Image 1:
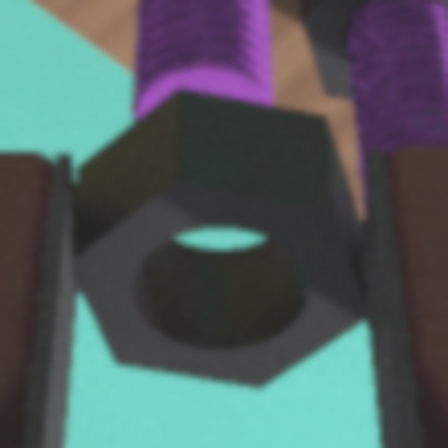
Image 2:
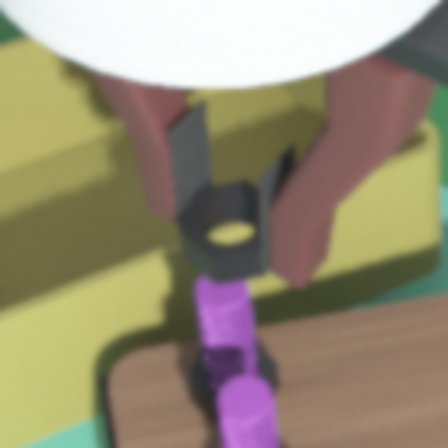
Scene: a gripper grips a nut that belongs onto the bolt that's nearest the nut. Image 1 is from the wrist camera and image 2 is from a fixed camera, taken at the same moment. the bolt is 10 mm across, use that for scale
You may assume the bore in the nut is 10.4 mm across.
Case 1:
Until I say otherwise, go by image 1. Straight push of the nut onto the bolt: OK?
Not yet. Shift the nut 1.2 mm to the left and 3.1 mm away from the viewer. Then guide it straight on.

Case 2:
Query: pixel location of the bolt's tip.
(202, 119)

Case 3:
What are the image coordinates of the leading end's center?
(220, 190)

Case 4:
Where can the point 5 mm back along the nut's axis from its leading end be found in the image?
(220, 248)

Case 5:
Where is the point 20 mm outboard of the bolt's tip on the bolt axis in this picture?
(202, 346)

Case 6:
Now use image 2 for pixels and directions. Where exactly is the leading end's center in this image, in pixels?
(233, 247)

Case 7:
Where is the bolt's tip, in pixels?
(221, 287)

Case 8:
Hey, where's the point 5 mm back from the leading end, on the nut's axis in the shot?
(230, 230)

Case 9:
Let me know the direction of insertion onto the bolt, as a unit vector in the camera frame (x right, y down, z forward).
[0.04, 0.57, 0.82]

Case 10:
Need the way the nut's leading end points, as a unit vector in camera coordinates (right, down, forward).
[0.05, 0.58, 0.82]

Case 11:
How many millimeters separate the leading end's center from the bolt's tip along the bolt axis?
10.0 mm

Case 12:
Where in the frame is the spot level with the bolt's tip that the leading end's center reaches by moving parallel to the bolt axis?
(236, 278)

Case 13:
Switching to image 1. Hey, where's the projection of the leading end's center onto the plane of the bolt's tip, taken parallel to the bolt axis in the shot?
(219, 85)
